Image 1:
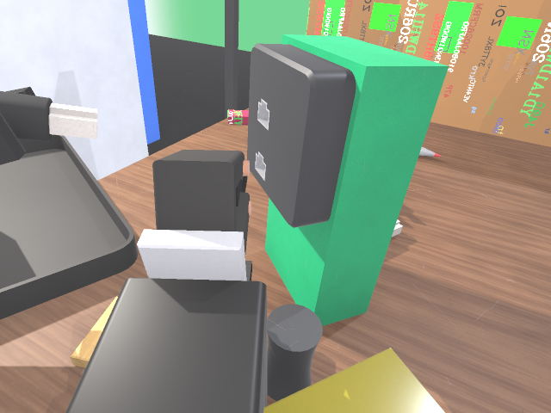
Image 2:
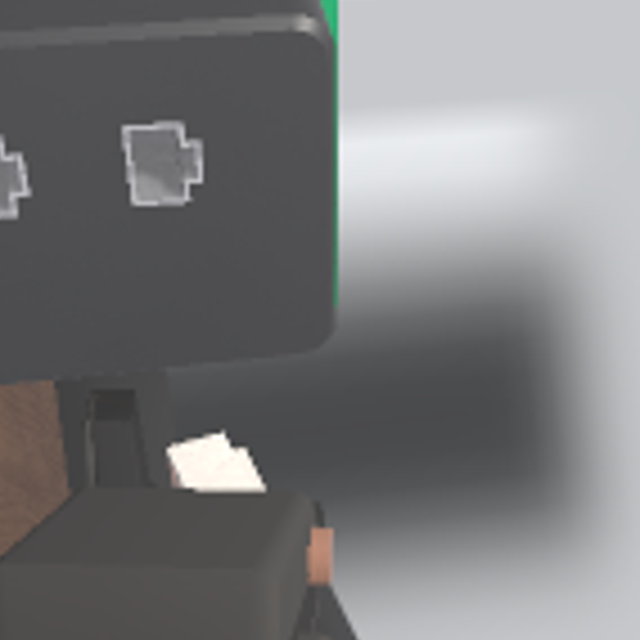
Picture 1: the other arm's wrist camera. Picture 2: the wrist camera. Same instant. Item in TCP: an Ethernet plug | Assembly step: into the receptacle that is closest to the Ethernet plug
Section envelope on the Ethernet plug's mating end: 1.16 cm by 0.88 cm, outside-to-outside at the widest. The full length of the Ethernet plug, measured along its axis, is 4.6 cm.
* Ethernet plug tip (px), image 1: (97, 125)
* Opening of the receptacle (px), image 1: (263, 115)
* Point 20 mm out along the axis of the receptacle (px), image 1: (219, 118)
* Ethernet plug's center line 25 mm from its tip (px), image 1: (16, 115)
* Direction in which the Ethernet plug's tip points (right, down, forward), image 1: [0.89, 0.02, 0.46]
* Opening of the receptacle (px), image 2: (157, 165)
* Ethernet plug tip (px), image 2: (199, 474)
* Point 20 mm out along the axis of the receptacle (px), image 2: (170, 247)
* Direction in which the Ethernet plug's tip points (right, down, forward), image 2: [-0.41, -0.70, 0.58]
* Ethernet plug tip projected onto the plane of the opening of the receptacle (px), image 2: (148, 151)
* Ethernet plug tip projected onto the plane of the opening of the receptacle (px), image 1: (261, 115)
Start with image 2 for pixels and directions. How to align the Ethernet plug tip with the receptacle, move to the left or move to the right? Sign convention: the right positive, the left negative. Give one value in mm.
0.9
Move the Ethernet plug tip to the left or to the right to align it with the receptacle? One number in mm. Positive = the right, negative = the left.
0.9
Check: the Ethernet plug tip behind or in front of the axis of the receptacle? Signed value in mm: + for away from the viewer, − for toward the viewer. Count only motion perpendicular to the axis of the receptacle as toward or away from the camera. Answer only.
-2.5
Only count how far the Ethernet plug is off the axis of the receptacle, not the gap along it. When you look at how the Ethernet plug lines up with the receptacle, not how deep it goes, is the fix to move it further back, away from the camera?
Yes
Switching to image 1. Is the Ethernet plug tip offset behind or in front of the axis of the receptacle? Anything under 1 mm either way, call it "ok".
Behind
